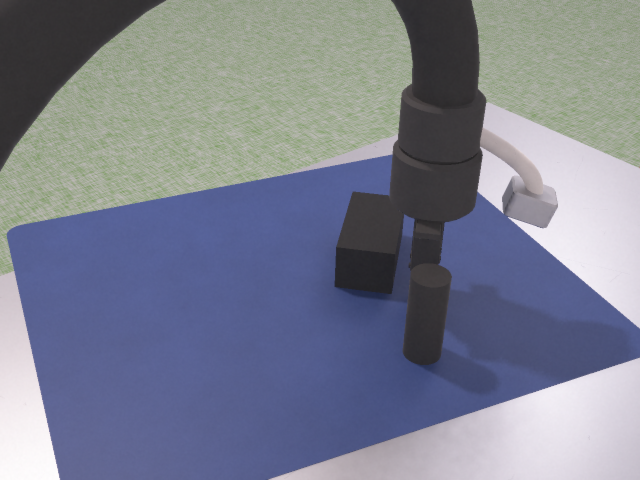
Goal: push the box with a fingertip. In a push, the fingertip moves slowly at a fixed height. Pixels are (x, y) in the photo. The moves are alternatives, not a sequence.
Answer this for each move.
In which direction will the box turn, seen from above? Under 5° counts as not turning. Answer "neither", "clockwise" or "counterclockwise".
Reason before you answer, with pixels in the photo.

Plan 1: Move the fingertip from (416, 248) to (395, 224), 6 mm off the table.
Center of mass: (371, 240)
Looking along the push, its line passes 46 mm right of the center of mass.
Pushing on the right turns it counterclockwise.
Answer: counterclockwise

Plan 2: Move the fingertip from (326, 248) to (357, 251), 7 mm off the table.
Center of mass: (371, 240)
Looking along the push, its line passes 1 mm left of the center of mass.
That leaves almost no lever to turn it.
Answer: neither

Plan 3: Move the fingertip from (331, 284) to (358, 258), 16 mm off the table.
Center of mass: (371, 240)
The line of the push goes through the center of mass.
That leaves almost no lever to turn it.
Answer: neither

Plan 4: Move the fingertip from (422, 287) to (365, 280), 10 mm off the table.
Center of mass: (371, 240)
Looking along the push, its line passes 48 mm left of the center of mass.
Pushing on the left turns it clockwise.
Answer: clockwise

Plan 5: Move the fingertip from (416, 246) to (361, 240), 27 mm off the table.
Center of mass: (371, 240)
Looking along the push, its line passes 10 mm left of the center of mass.
Pushing on the left turns it clockwise.
Answer: clockwise

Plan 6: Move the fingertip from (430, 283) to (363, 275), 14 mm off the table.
Center of mass: (371, 240)
Looking along the push, its line passes 46 mm left of the center of mass.
Pushing on the left turns it clockwise.
Answer: clockwise

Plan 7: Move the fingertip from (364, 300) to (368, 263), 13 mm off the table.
Center of mass: (371, 240)
Looking along the push, its line passes 1 mm left of the center of mass.
That leaves almost no lever to turn it.
Answer: neither

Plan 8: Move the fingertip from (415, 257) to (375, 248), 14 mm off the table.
Center of mass: (371, 240)
The line of the push goes through the center of mass.
That leaves almost no lever to turn it.
Answer: neither
